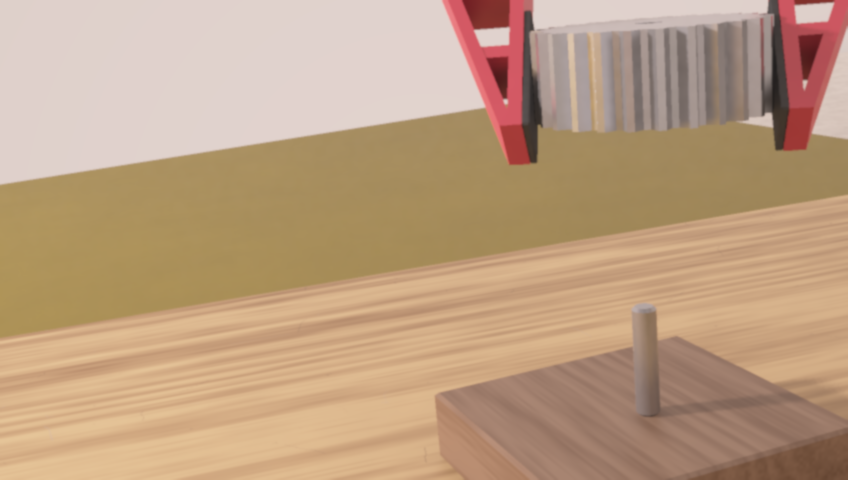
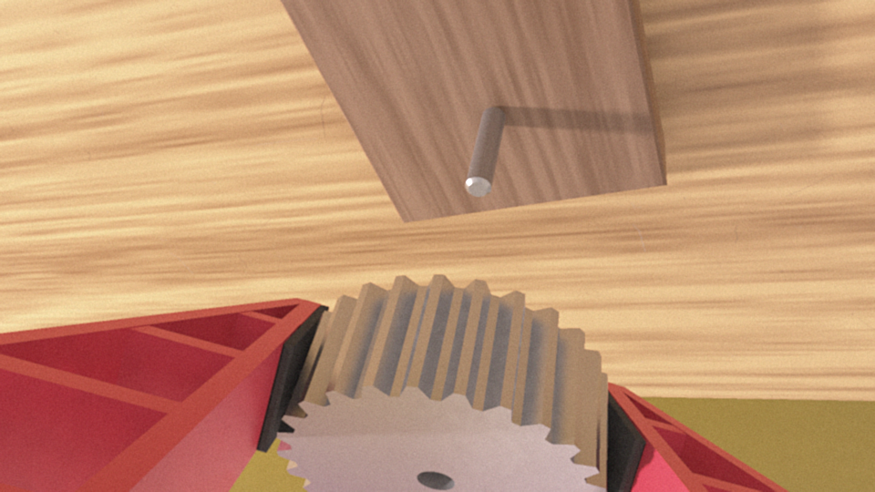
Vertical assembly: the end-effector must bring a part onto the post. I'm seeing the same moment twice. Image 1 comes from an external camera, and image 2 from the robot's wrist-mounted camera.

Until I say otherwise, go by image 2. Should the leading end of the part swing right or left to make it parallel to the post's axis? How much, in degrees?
0°
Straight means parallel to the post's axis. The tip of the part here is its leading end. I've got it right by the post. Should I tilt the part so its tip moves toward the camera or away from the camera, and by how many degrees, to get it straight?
Tip toward the camera, 2°
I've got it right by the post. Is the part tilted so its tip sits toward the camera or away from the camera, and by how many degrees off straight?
Tip away from the camera, 2°
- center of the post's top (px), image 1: (643, 306)
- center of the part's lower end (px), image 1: (652, 114)
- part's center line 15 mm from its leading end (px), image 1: (649, 42)
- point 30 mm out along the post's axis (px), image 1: (638, 174)
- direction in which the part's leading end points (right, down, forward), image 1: [0.08, 0.97, 0.22]
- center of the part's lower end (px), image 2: (456, 374)
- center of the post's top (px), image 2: (477, 189)
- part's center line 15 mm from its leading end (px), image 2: (440, 455)
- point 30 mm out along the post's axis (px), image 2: (452, 301)
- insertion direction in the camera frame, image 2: [0.19, -0.73, 0.66]
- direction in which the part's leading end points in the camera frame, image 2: [0.18, -0.71, 0.69]
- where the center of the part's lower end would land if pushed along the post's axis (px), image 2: (491, 200)
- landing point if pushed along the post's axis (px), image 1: (659, 308)
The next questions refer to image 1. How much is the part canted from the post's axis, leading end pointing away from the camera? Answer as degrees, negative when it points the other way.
-2
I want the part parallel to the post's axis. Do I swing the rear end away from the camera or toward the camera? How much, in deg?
toward, 2°
